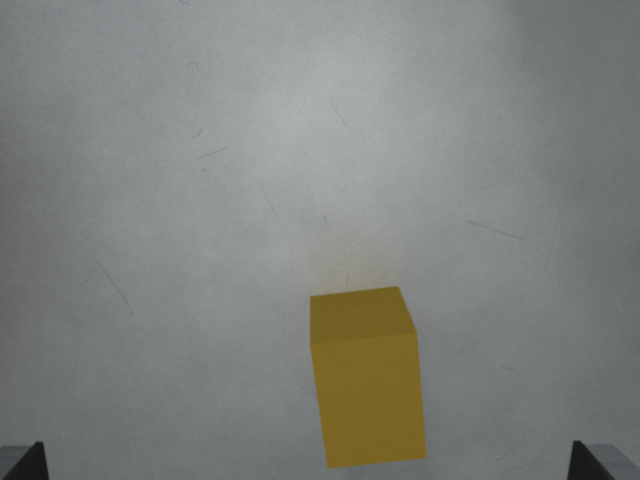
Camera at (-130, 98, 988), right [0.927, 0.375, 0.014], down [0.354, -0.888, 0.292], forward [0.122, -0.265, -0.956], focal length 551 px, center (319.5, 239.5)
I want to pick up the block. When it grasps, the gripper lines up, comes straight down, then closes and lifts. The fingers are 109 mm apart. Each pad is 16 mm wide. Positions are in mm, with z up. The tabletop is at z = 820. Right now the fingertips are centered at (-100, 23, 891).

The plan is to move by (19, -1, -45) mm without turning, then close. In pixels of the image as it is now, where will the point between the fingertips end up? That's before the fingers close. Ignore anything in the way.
(370, 388)

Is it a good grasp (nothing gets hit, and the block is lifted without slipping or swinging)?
Yes

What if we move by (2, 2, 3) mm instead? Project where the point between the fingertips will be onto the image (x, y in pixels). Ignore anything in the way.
(321, 477)
